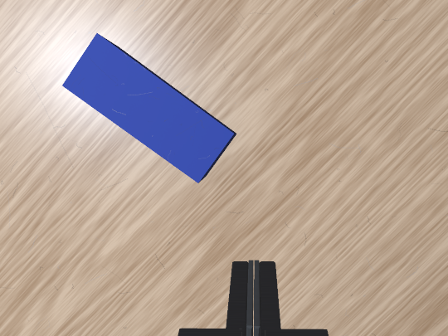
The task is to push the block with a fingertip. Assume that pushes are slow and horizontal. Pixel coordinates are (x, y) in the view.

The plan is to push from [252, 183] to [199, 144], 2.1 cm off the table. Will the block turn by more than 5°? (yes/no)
no
